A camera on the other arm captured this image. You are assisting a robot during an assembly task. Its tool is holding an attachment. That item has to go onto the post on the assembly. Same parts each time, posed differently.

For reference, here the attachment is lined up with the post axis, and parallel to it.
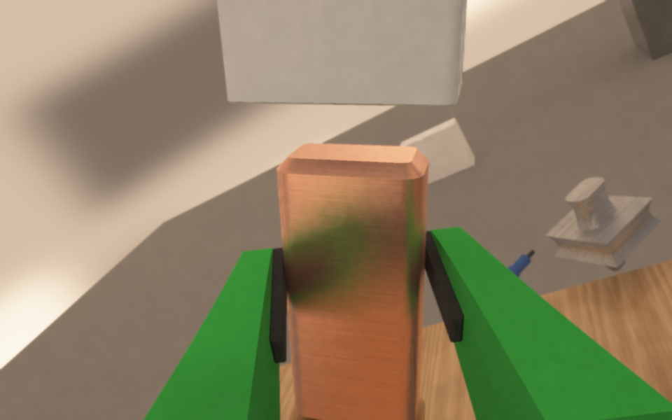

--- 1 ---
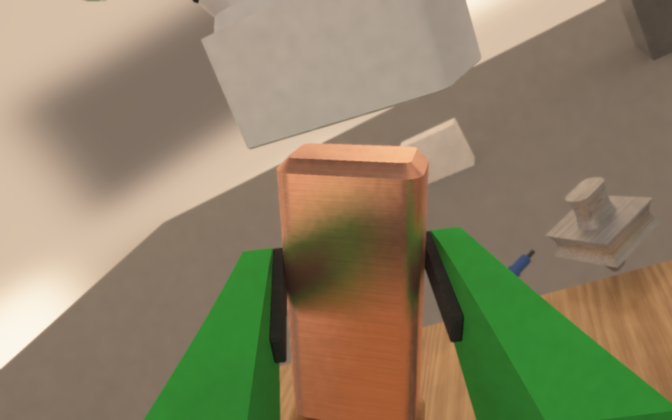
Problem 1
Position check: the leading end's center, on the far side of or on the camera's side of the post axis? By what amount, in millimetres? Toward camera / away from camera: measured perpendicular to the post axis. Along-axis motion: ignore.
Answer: Camera's side, 2.0 mm
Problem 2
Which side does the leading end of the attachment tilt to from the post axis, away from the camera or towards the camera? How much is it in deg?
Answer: Towards, 4°

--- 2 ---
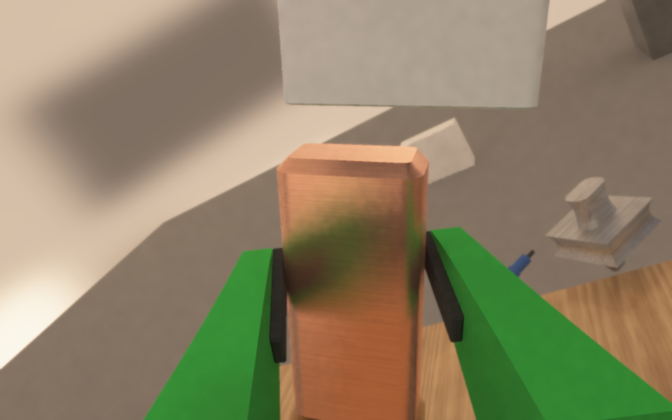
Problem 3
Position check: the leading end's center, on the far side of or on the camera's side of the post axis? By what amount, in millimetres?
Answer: Camera's side, 4.1 mm
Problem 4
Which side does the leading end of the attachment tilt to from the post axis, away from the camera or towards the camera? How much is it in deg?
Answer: 0°

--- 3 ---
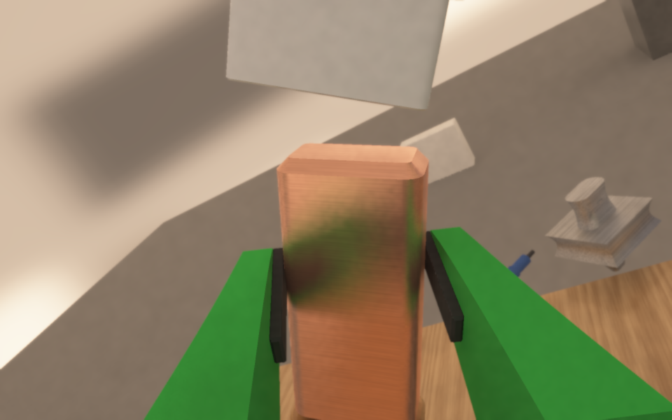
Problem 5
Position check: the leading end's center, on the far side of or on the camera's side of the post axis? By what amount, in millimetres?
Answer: Far side, 11.4 mm
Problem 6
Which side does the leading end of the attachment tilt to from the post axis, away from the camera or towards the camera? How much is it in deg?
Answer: Towards, 1°

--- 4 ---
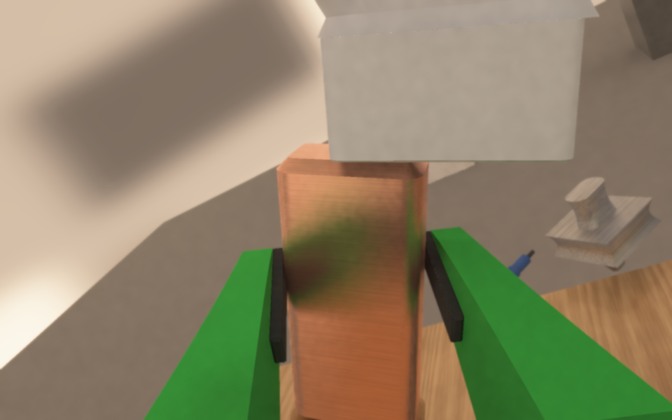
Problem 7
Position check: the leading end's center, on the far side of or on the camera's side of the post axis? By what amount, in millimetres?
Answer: Camera's side, 1.9 mm
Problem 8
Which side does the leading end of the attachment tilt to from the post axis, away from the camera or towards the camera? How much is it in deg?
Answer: Towards, 2°

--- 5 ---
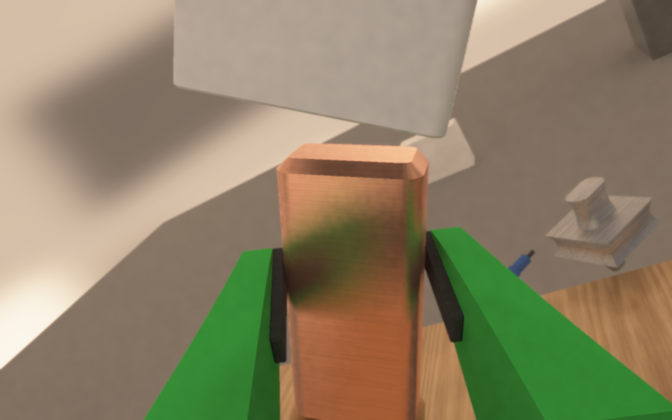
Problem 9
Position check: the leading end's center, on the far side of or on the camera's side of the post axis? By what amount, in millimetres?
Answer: Camera's side, 12.7 mm
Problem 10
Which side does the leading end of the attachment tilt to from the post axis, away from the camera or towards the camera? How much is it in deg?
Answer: Away, 1°

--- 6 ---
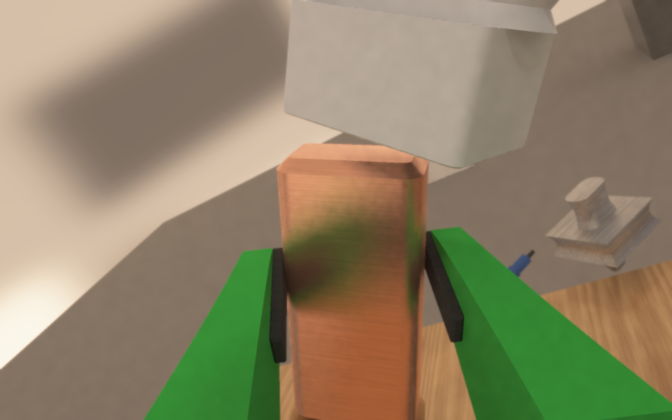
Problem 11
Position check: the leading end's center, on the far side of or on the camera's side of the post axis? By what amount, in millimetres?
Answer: Camera's side, 0.1 mm
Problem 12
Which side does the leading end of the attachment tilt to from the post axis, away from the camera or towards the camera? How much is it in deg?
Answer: Away, 1°

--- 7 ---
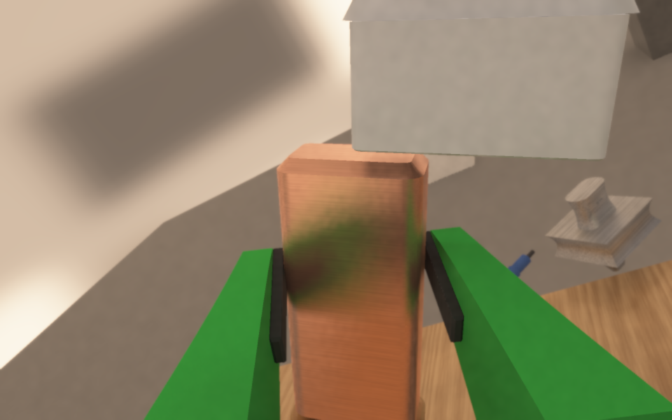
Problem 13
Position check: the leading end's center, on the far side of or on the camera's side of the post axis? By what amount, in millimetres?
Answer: Camera's side, 2.5 mm
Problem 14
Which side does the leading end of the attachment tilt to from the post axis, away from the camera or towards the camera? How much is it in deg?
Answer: 0°
